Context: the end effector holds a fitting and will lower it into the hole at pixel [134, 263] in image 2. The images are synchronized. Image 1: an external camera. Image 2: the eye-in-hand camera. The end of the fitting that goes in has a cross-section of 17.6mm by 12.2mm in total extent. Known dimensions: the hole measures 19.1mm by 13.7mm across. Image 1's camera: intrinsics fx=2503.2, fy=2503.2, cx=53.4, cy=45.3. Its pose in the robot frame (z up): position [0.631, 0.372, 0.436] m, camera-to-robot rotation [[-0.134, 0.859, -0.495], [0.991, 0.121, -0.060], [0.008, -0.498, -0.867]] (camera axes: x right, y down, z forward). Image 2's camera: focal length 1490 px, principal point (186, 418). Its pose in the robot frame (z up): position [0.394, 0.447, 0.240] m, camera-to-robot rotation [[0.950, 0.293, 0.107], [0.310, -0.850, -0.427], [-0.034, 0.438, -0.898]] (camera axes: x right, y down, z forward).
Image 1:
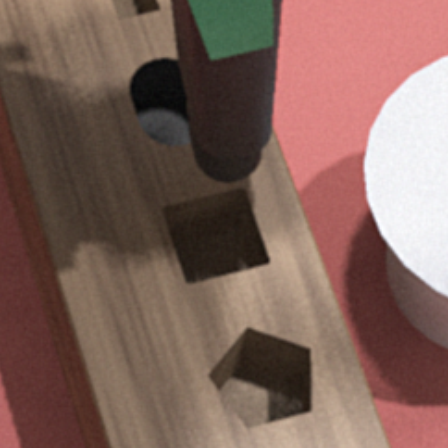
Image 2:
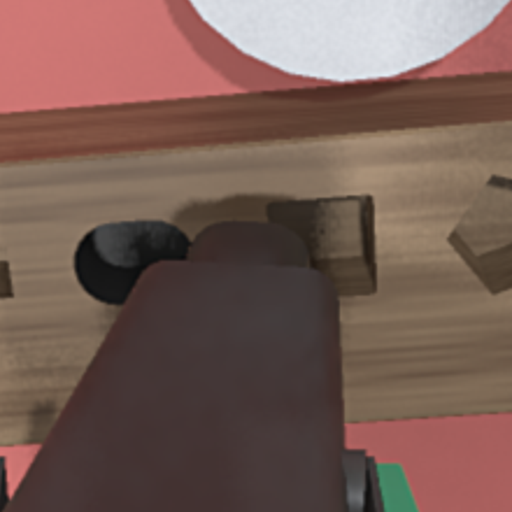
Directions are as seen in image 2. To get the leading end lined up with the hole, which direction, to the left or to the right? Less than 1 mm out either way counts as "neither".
left
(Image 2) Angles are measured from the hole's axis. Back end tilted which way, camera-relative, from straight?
Away from the camera.
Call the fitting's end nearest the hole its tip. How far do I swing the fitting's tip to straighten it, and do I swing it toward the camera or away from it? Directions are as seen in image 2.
3.9°, away from the camera
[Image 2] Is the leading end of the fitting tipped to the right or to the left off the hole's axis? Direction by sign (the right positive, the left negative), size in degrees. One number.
5.6
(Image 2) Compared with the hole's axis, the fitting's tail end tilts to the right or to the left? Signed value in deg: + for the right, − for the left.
-5.6
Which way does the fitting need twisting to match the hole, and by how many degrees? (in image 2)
Counterclockwise, 5.6°
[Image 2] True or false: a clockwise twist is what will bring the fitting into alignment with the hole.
False
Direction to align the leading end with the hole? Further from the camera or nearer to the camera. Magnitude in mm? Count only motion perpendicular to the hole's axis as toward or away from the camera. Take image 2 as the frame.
7 mm further
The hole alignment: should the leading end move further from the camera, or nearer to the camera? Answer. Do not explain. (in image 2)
further
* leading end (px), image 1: (225, 146)
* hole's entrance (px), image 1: (169, 101)
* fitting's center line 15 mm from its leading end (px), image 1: (223, 100)
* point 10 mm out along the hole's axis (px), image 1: (172, 75)
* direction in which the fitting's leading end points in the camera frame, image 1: [0.07, 0.57, 0.82]
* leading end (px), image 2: (250, 256)
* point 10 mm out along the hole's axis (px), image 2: (130, 286)
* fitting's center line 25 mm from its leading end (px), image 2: (231, 331)
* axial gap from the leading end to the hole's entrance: 13 mm
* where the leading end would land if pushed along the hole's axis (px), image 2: (249, 227)
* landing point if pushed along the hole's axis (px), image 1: (220, 178)
